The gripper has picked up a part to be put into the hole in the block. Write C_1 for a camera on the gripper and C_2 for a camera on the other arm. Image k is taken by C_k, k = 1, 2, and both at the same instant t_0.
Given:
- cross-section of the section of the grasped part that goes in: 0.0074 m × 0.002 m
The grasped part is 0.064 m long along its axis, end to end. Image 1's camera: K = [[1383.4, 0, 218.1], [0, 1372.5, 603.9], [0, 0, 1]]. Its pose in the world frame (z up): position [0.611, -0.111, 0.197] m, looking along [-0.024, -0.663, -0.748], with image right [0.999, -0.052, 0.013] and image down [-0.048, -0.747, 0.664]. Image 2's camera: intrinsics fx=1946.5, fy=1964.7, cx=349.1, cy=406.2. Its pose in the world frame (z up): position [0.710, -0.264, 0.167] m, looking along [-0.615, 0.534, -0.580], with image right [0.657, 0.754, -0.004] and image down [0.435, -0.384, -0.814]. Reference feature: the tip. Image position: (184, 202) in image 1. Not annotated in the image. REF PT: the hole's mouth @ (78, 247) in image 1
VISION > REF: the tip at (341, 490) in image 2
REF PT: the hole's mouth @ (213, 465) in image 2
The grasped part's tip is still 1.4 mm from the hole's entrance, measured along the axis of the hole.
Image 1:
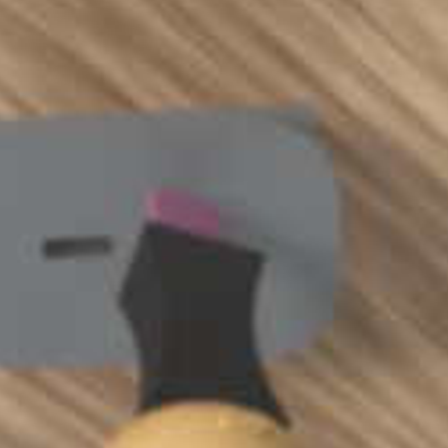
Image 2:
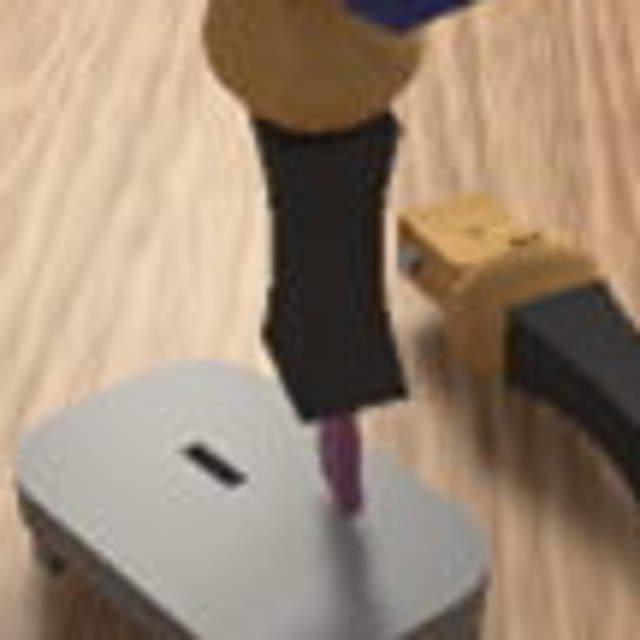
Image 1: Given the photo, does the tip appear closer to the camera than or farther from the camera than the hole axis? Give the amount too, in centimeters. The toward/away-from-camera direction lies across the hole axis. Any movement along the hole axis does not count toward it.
closer, 0.71 cm

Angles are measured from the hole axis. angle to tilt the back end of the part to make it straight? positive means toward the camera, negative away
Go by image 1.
+4.7°

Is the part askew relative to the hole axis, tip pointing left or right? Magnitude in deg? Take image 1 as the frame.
left, 3.2 degrees

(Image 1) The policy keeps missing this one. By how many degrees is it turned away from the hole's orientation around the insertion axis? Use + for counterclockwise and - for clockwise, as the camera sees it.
-23.0°
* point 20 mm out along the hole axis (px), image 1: (65, 343)
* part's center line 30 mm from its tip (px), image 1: (198, 376)
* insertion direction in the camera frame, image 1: [-0.01, -0.66, 0.75]
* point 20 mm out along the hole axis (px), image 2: (203, 277)
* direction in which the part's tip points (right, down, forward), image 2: [0.04, 0.76, 0.65]
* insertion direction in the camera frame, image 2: [0.00, 0.81, 0.58]
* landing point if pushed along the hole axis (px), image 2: (341, 502)
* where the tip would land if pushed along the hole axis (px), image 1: (184, 196)

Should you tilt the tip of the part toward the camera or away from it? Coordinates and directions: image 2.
toward

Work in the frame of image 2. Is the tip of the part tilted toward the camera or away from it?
away
